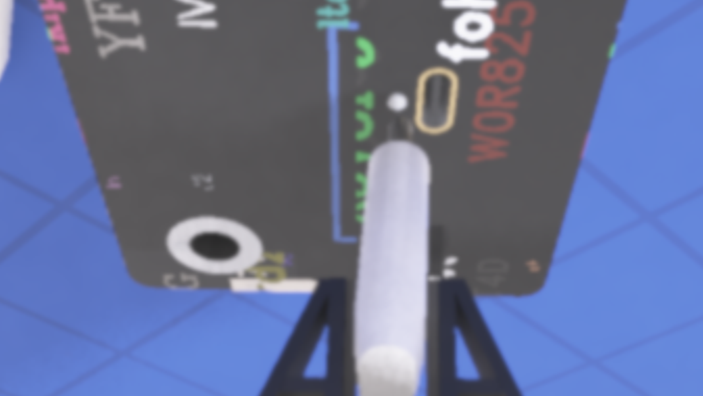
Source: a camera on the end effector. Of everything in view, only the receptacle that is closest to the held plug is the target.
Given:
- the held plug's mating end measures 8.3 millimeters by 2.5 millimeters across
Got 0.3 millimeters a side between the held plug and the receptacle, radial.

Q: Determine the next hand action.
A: Swing the held plug's rear end 17° to the far side, pivoting on its tip. Move the held plug 4.0 mm right. Then slide it straight in.
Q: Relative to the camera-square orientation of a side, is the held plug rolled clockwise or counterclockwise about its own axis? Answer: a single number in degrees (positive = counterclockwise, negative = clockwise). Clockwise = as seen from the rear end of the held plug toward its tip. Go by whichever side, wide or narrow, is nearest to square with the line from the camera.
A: +2
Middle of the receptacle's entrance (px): [436, 101]
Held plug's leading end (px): [400, 148]
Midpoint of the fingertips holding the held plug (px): [391, 290]
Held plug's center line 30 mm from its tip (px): [390, 331]
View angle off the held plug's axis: 32°
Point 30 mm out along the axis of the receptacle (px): [439, 328]
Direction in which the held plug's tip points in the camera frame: [0.05, -0.71, 0.71]
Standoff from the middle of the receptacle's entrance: 6.9 mm
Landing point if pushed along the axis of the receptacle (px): [401, 101]
